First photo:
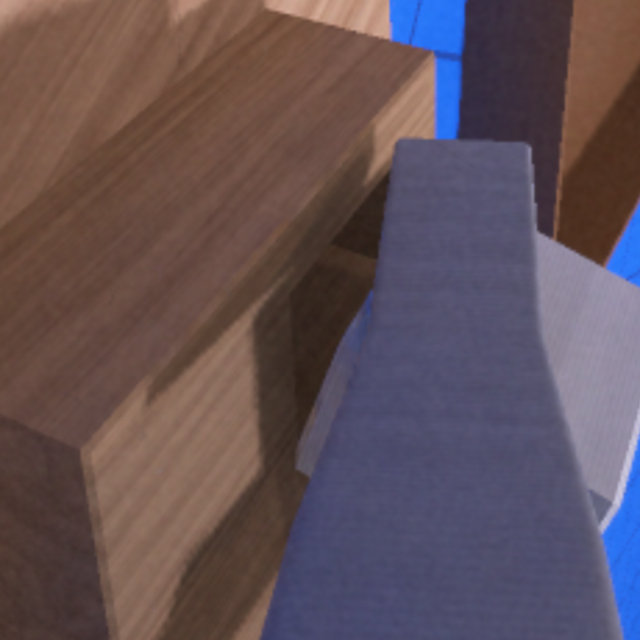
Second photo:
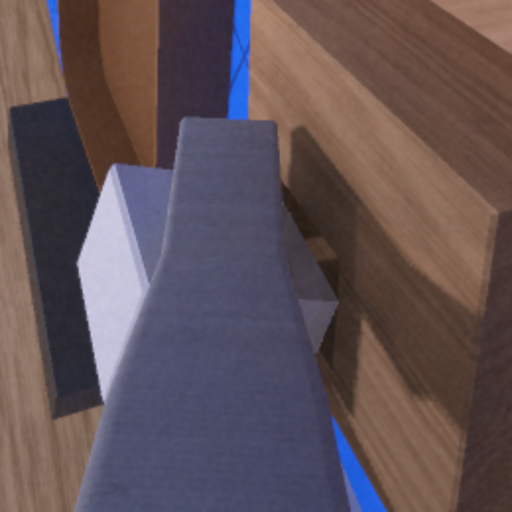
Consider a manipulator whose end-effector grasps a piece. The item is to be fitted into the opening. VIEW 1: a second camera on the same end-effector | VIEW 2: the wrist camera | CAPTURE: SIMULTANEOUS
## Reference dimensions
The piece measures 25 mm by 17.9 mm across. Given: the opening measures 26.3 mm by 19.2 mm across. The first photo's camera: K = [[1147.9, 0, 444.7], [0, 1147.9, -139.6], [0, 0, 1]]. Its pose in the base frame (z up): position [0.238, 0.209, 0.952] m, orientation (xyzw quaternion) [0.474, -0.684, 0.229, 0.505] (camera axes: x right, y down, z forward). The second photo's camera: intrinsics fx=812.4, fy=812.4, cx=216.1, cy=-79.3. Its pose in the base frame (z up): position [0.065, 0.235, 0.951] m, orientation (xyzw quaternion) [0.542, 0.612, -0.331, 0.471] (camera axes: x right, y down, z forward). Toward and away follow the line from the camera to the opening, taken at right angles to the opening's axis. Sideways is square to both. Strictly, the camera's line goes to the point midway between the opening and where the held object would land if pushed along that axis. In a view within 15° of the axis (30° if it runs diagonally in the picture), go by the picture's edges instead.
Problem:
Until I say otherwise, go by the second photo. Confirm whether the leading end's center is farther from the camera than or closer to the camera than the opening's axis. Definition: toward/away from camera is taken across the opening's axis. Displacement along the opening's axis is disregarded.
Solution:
closer
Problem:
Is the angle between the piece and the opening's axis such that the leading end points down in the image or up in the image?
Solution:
down
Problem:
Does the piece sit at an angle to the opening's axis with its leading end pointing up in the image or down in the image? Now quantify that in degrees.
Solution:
down, 15°
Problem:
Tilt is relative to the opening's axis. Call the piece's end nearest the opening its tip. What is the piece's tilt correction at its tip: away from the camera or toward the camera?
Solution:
The tip needs 11° toward the camera.
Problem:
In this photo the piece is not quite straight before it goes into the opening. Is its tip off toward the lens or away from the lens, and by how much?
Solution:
Away from the lens, 11°
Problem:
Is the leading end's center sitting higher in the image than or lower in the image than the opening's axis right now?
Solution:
lower
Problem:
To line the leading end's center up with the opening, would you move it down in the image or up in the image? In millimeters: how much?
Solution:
up, 4.0 mm
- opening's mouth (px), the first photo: (359, 281)
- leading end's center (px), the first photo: (368, 312)
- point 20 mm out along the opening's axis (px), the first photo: (536, 343)
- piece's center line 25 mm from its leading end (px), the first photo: (592, 442)
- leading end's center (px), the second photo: (285, 286)
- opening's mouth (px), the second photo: (294, 253)
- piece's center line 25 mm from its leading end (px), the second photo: (122, 276)
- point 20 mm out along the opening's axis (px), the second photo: (168, 287)
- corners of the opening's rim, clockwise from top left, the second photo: (260, 151), (340, 260), (332, 370), (258, 248)
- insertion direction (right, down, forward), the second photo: [0.94, -0.11, 0.34]
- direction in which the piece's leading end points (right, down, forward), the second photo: [0.90, 0.22, 0.37]
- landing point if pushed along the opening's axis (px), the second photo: (307, 280)
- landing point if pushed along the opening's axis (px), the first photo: (338, 301)
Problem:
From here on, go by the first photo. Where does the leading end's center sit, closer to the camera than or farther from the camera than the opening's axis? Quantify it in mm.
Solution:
closer, 3.9 mm
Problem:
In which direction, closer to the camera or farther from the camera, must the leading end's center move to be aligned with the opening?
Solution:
farther
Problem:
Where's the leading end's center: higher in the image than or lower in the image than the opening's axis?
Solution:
lower
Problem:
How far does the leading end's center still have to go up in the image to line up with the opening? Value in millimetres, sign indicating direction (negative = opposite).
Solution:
+2.5
